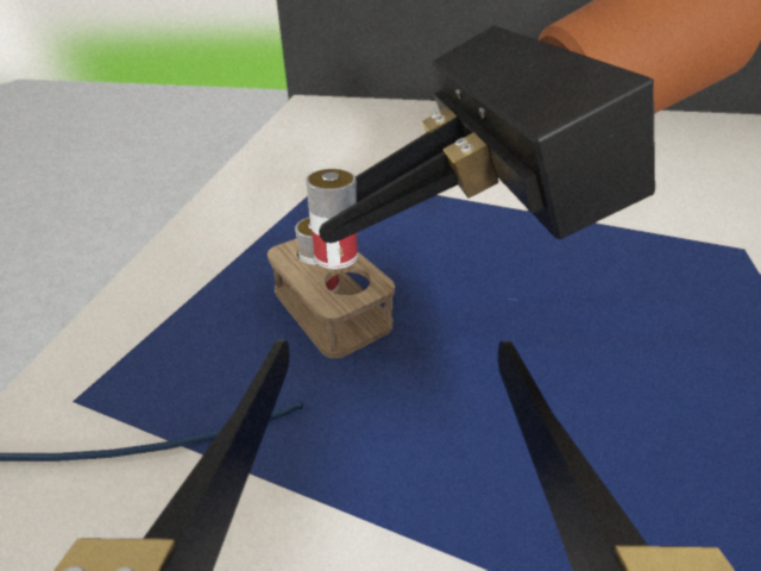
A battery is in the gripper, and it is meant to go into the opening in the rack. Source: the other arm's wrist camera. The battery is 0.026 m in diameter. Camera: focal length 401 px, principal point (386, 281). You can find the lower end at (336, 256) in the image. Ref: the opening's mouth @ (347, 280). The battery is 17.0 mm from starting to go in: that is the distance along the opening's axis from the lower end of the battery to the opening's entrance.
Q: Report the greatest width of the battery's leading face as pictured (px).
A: 43 px
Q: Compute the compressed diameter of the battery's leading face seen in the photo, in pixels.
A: 25 px
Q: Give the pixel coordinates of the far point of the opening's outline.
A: (346, 266)
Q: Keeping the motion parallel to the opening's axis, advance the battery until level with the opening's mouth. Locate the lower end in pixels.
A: (337, 278)
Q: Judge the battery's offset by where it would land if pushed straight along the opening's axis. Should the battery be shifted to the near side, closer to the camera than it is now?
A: Yes
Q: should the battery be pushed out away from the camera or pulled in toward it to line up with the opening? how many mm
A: pulled in toward the camera, 3 mm
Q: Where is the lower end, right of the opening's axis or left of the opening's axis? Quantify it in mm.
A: left, 6 mm
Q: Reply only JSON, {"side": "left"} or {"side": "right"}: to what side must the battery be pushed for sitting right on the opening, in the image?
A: {"side": "right"}
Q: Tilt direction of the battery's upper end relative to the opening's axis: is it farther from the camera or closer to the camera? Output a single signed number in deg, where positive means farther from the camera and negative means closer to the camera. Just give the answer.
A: -1
